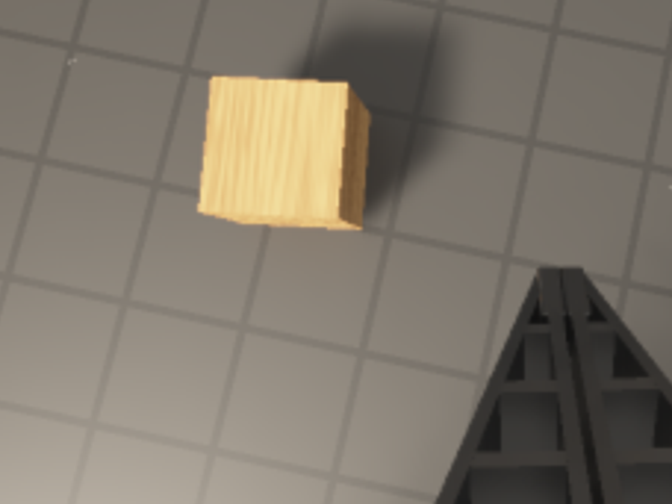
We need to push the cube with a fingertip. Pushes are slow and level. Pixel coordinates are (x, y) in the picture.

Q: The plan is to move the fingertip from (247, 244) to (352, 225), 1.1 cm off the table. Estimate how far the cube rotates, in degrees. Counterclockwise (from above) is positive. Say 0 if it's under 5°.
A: 9
